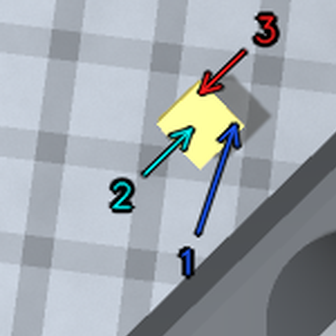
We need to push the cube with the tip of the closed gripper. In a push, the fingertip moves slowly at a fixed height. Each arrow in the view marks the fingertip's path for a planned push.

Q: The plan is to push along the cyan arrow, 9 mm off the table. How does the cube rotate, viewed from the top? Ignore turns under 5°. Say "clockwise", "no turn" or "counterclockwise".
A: no turn
